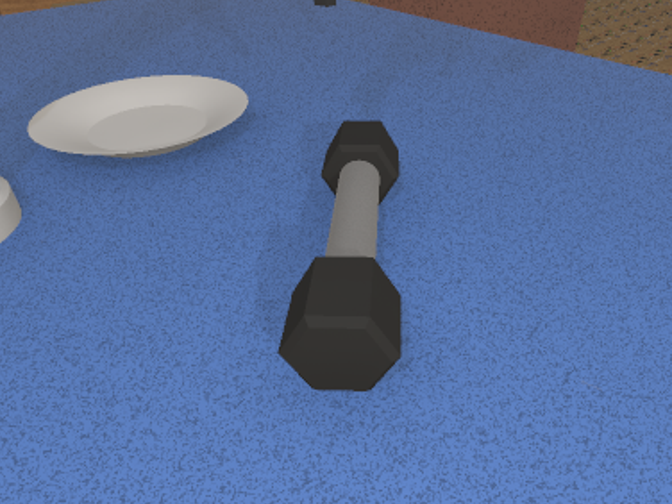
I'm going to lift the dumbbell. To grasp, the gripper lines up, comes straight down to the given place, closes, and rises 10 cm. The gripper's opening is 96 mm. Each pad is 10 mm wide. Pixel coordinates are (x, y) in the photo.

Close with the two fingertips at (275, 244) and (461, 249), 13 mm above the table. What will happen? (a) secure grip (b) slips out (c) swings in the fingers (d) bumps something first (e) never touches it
a
